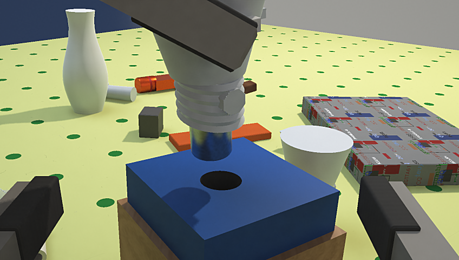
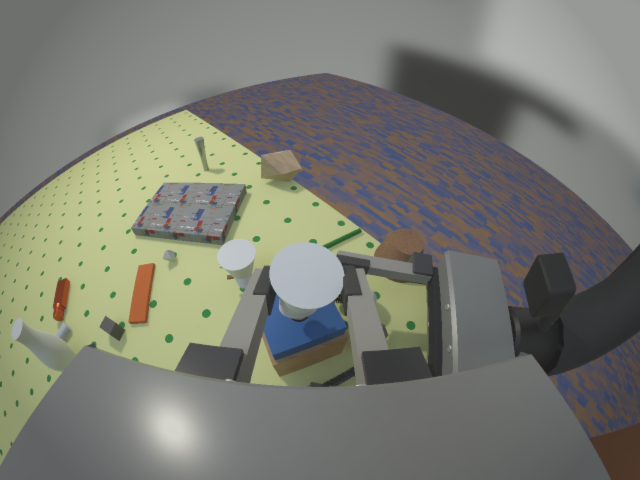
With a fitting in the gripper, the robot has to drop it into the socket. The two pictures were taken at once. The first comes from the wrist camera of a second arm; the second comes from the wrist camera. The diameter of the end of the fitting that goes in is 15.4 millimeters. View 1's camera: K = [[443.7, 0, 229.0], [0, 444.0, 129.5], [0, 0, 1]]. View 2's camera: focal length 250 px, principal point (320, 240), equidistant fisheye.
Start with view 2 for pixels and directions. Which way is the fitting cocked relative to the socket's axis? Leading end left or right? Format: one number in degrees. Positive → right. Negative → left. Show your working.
Leading end at (298, 310)
50 mm back along its center line: (305, 281)
If it were straight, that would be at (295, 273)
The difference has a component of 9.2 px right
At about 1.74 px/mm, that's 9.2 / 1.74 = 5.3 mm
Its back end leans asin(5.3 / 50) = 6° that way, so its leading end points left
So: -6

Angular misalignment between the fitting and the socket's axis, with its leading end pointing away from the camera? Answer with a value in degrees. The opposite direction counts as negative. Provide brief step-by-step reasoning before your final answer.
If it were straight, the fitting would be seen about 25° from end-on
It's seen about 20° from end-on
Its back end leans 25 - 20 = 5° toward the camera, so its leading end points away from the camera
So: 5

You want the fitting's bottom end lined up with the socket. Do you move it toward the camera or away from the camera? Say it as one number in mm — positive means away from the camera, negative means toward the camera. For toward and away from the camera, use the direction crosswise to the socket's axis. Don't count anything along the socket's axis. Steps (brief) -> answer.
View 2: leading end at (298, 310), socket at (299, 312)
View 1: leading end at (211, 150), socket at (220, 180)
Let g be the gap along the axis, d the offset away from view 2's camera, and s the offset to the right in view 2
s ≈ -0.5 mm
In view 2 it looks 1.7 mm out along the axis: 0.42 g + 0.91 d = 1.7
In view 1 it looks 10.8 mm out along the axis: 0.89 g + 0.13 d - 0.44 s = 10.8
Solving: g = 12.5 mm, d = -3.9 mm
So: 3.9
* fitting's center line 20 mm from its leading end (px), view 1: (209, 102)
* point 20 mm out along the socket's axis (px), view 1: (222, 131)
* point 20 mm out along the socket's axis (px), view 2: (298, 301)
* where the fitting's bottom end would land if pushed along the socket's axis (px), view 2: (298, 317)
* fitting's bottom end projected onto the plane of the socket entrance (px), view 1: (211, 180)
